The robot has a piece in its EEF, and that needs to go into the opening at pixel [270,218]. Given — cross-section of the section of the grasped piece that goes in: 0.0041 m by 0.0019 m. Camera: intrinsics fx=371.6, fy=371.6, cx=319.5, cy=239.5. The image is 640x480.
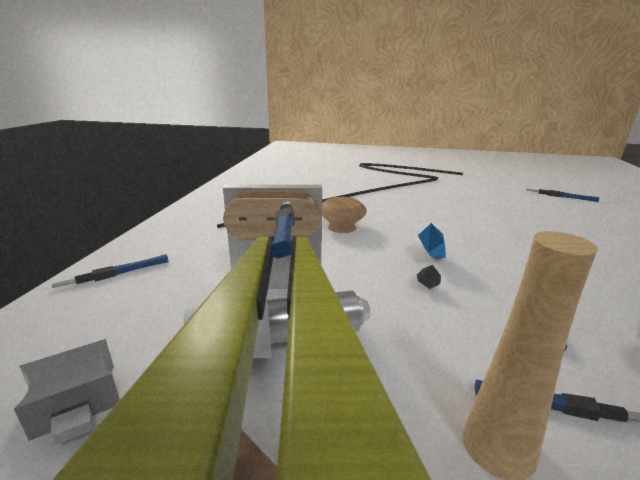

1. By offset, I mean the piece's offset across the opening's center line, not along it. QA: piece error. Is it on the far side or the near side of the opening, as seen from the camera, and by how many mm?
Near side, 15.6 mm
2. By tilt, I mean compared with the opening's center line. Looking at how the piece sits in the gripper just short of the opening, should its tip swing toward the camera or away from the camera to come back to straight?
Its tip should swing 8° toward the camera.
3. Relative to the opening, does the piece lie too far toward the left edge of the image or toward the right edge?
It lies too far toward the right edge.
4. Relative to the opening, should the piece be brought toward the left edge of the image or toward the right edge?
It should be brought toward the left edge.
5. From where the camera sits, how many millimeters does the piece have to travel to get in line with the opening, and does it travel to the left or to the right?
6.8 mm, to the left
